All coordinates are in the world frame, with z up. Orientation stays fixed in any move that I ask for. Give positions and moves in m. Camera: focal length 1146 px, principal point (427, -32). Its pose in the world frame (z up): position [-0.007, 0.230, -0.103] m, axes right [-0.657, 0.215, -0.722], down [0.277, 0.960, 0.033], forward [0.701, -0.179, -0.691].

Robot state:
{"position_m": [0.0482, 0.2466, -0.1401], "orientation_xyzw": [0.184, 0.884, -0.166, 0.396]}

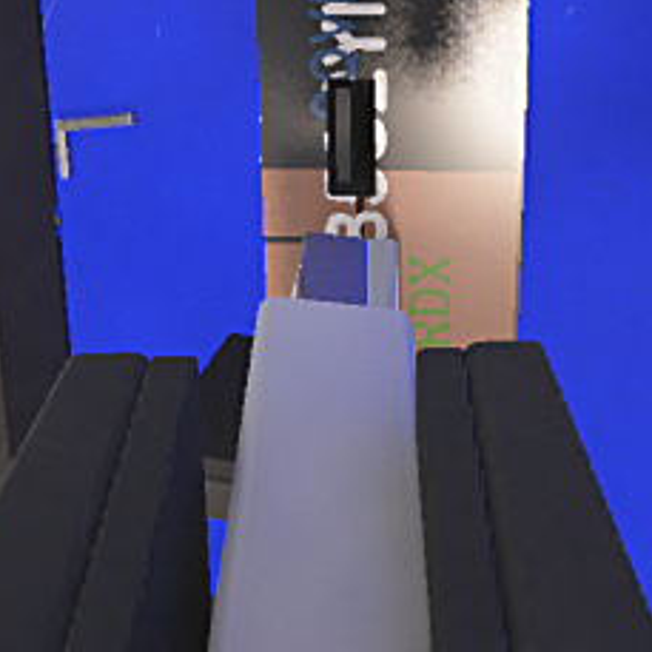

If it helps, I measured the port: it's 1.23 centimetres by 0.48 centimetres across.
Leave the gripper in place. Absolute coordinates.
[0.0482, 0.2466, -0.1401]
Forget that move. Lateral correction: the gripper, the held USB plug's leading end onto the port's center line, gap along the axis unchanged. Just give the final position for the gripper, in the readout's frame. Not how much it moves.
[0.0479, 0.2452, -0.1395]
